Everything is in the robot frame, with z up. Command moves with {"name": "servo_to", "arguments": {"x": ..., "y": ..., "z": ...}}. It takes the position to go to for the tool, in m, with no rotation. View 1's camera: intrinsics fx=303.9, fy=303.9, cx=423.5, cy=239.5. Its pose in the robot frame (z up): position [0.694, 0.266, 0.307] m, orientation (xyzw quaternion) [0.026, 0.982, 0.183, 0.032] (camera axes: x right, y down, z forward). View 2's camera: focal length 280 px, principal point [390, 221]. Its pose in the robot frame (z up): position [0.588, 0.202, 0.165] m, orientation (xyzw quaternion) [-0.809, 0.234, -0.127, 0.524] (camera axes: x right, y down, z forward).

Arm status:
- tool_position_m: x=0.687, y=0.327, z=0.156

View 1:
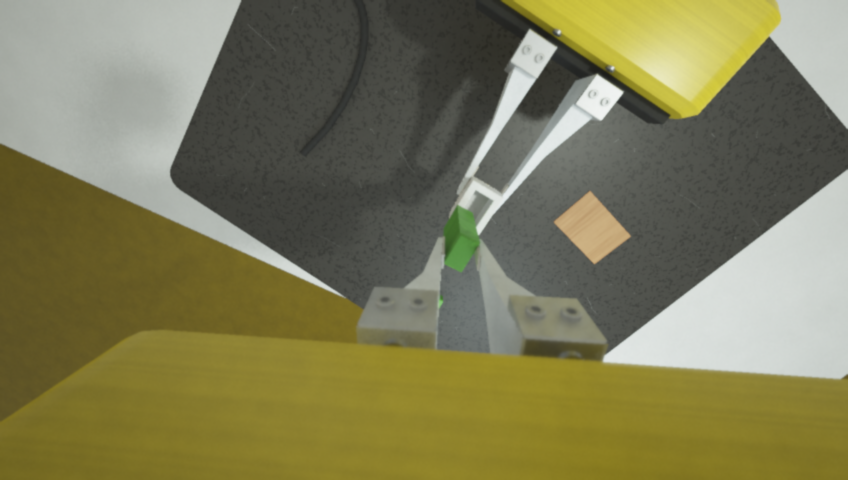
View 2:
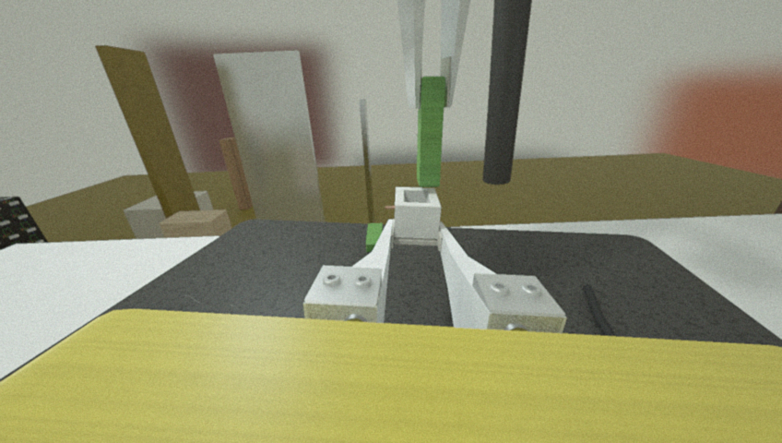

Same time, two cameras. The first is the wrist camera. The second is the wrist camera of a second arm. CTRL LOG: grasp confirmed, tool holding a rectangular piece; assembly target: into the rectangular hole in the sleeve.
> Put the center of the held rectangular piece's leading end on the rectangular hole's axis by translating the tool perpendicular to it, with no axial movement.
{"name": "servo_to", "arguments": {"x": 0.675, "y": 0.321, "z": 0.157}}
